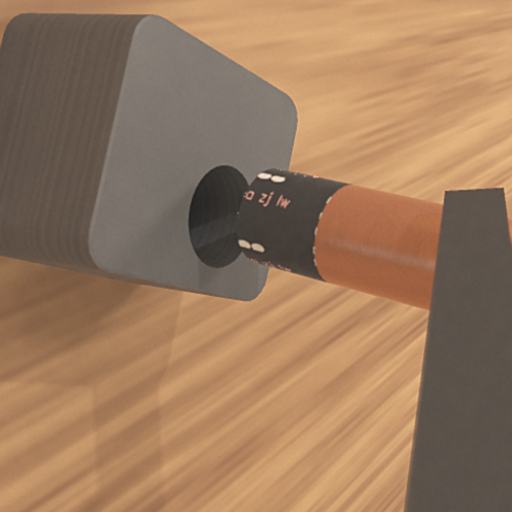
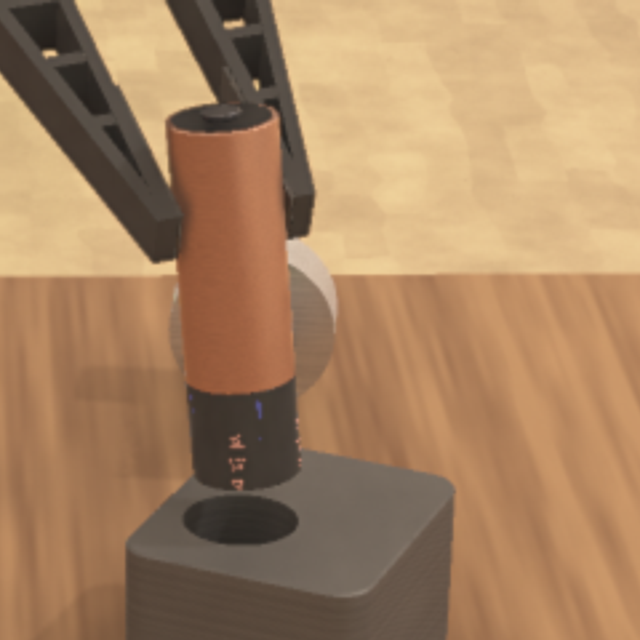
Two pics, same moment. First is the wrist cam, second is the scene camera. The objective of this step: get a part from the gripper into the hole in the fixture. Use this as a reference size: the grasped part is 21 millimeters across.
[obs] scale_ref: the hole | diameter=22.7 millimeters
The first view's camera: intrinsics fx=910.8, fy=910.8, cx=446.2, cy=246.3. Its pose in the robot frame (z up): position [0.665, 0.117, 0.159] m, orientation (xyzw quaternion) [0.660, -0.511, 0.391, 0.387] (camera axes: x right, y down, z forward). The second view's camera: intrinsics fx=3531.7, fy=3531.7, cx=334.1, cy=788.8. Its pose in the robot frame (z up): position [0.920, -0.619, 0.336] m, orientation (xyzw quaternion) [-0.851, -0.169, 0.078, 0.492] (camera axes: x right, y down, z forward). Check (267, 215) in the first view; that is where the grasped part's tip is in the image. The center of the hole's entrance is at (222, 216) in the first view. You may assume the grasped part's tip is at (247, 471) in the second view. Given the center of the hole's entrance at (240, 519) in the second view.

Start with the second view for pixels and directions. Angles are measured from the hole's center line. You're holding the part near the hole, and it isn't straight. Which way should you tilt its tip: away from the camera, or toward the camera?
away

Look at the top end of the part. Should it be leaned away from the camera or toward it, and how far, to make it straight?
Toward the camera, 3 degrees

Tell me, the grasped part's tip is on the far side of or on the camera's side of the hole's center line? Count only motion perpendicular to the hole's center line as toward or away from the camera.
Camera's side

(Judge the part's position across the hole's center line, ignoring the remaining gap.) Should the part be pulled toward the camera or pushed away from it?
pushed

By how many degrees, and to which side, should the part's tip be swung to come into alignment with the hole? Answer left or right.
5 degrees, left

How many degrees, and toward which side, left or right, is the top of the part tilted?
5 degrees, left

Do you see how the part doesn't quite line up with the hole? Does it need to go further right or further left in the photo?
It needs to go further left.
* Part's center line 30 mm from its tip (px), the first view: (386, 244)
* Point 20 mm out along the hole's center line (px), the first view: (299, 226)
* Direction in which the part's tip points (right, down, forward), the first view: [-0.88, -0.21, 0.43]
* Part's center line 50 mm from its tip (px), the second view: (229, 221)
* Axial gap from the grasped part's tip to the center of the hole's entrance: 11.0 mm
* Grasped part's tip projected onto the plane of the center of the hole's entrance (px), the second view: (246, 523)
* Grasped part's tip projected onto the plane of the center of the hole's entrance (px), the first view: (226, 210)

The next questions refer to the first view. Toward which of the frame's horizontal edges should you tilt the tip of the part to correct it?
Toward the bottom edge

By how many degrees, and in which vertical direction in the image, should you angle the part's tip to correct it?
6° down
